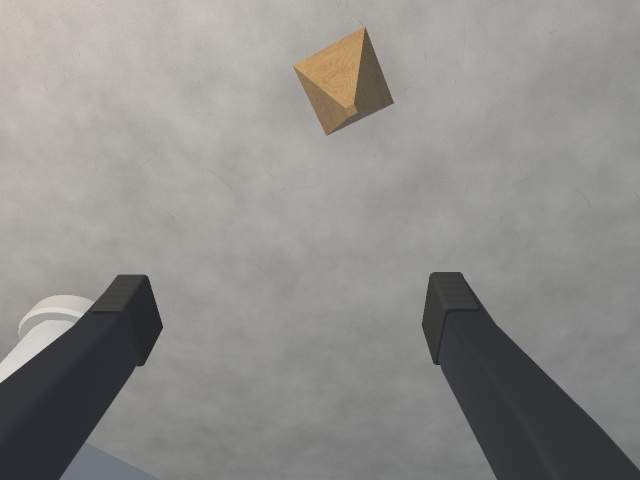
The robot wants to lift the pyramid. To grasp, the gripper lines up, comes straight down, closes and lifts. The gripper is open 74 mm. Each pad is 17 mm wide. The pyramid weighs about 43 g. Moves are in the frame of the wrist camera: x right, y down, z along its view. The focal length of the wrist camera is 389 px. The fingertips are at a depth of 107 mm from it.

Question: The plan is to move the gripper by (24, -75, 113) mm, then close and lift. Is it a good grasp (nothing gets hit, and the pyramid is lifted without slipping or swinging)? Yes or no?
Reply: No

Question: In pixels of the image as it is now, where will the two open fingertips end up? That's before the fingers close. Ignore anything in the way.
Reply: (283, 138) and (413, 137)
